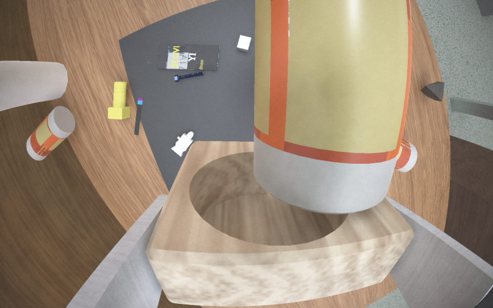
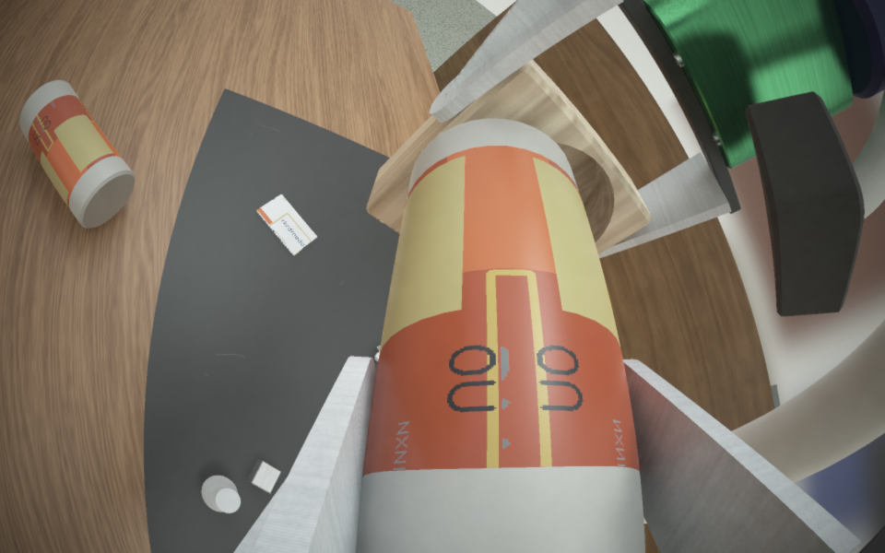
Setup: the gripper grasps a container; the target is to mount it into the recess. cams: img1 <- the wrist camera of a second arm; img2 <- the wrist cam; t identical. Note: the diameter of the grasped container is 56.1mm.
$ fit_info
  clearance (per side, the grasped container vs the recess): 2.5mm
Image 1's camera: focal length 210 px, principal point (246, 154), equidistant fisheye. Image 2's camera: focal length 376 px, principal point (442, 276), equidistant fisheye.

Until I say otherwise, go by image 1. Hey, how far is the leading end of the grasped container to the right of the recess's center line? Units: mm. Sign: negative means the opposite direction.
18.8

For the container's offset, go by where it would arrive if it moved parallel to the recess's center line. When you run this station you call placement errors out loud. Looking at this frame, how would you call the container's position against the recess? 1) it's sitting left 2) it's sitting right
2

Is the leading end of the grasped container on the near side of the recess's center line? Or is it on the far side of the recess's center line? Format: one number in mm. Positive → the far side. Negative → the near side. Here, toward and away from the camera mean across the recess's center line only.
10.7

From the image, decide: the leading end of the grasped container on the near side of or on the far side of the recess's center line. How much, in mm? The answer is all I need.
10.7 mm to the far side

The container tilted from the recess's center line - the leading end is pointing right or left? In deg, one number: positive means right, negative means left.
3

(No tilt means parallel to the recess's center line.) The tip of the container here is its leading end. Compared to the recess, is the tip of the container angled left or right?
Right.

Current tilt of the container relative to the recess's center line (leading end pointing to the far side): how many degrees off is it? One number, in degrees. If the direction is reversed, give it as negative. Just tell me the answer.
-2

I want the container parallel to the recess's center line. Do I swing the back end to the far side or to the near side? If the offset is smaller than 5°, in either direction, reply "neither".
neither
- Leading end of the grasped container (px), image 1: (321, 175)
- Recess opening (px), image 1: (271, 184)
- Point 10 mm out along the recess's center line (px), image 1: (274, 160)
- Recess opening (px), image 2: (536, 213)
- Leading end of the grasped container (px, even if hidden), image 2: (491, 187)
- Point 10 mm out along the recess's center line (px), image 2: (540, 231)
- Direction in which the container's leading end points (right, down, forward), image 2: [0.05, -0.78, 0.62]
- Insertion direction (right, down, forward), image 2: [0.05, -0.74, 0.67]
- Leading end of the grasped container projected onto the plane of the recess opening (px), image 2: (491, 184)
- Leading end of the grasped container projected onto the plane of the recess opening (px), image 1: (320, 178)

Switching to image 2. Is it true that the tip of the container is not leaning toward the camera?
No

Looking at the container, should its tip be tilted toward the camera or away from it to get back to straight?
away
